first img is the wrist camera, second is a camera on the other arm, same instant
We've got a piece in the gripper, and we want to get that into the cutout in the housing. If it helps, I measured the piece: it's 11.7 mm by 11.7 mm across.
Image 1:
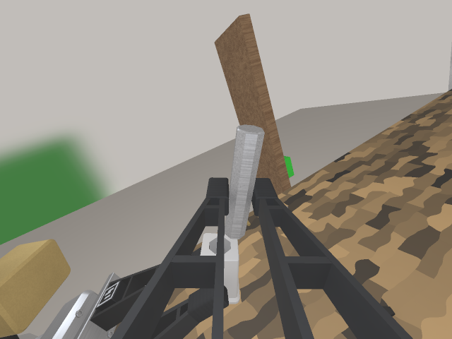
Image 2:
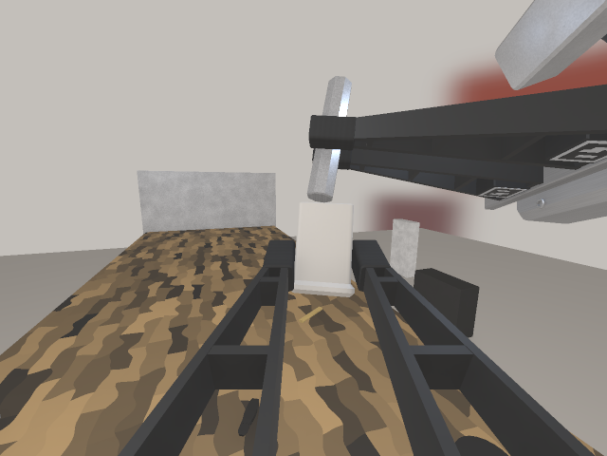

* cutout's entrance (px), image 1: (219, 245)
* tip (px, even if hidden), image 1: (234, 231)
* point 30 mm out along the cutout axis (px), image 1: (219, 201)
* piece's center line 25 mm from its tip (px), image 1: (239, 197)
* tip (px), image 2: (319, 198)
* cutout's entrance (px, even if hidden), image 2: (326, 208)
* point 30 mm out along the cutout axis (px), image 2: (330, 142)
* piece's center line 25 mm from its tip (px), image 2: (328, 149)
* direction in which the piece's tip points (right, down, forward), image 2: [-0.18, 0.96, -0.22]
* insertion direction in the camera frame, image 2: [-0.07, 0.99, -0.15]
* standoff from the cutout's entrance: 7 mm
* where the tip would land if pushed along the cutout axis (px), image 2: (318, 212)
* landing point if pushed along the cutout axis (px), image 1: (234, 240)
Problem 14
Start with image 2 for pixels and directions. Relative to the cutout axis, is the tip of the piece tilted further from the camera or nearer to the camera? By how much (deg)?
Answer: 4° nearer
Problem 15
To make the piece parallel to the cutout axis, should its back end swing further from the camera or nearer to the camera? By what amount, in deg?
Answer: 4° nearer
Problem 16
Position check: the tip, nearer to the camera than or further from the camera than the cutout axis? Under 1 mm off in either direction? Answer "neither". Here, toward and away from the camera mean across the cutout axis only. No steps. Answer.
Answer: further
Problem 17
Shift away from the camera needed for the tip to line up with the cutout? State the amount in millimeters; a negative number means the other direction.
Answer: -9
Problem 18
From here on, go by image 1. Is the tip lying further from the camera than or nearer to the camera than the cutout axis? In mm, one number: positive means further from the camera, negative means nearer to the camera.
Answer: 4
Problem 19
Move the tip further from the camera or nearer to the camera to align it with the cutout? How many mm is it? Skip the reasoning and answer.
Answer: 4 mm nearer
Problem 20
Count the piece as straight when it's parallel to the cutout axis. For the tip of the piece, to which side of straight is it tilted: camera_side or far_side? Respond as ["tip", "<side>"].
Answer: ["tip", "far_side"]
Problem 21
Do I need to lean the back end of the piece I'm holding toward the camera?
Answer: No.
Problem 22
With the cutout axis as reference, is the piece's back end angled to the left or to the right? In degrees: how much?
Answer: 5° right
